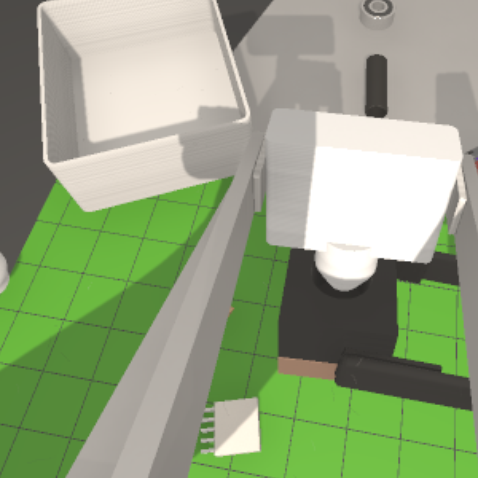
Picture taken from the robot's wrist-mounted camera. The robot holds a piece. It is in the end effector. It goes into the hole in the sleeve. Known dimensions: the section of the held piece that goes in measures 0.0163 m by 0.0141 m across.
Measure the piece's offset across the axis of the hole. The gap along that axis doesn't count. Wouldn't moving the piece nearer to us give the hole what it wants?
No
